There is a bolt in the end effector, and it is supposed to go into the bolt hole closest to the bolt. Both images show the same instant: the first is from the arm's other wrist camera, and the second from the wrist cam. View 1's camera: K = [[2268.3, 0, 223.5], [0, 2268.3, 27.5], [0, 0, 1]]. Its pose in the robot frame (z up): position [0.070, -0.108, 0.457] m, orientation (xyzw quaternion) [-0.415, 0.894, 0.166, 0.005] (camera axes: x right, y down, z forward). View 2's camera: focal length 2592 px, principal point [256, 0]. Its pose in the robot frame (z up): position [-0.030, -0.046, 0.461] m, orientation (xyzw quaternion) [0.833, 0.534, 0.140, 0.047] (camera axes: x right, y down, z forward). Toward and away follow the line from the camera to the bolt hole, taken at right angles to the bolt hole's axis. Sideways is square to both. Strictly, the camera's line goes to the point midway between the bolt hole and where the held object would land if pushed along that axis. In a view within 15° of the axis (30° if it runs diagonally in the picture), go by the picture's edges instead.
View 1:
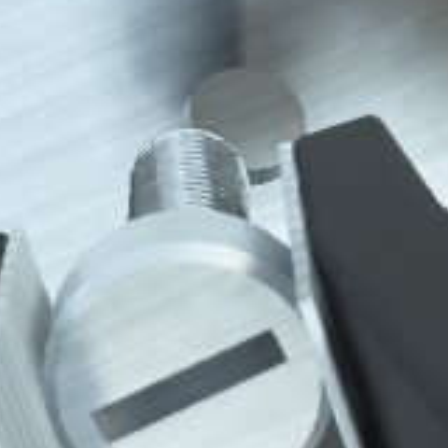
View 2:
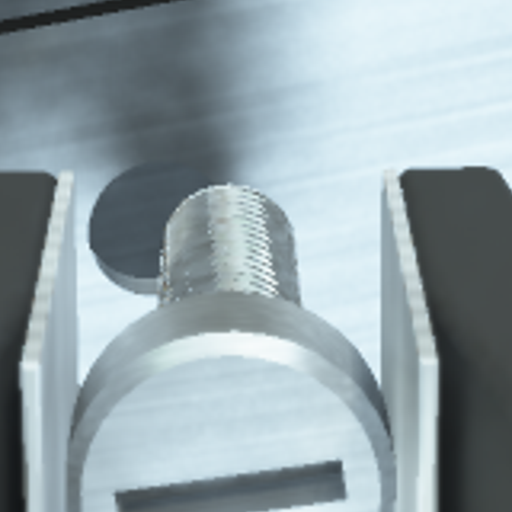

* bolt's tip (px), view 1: [189, 184]
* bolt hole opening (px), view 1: [244, 127]
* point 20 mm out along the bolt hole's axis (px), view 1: [208, 214]
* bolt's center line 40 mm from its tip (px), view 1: [188, 371]
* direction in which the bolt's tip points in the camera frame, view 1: [-0.01, -0.24, 0.97]
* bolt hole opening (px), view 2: [158, 229]
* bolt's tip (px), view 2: [228, 246]
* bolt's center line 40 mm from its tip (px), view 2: [230, 477]
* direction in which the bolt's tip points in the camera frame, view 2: [-0.01, -0.24, 0.97]
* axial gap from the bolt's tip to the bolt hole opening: 8.1 mm
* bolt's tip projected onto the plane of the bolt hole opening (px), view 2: [210, 212]
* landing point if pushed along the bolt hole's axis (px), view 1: [205, 150]

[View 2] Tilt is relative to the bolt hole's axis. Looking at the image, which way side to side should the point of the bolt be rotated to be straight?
Left

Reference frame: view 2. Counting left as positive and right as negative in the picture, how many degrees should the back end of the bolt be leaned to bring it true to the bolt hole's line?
-9°

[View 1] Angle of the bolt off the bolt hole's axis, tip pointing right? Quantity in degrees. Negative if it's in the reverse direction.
-7

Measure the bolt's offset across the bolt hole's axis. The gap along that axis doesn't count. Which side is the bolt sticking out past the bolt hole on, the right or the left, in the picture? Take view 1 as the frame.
left

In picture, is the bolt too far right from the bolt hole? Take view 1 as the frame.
No

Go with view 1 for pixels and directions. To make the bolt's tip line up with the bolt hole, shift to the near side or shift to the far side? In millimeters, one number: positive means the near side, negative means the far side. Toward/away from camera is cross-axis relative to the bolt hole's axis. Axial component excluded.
3.4

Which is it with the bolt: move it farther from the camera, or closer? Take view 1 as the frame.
Move it closer to the camera, 3.4 mm.
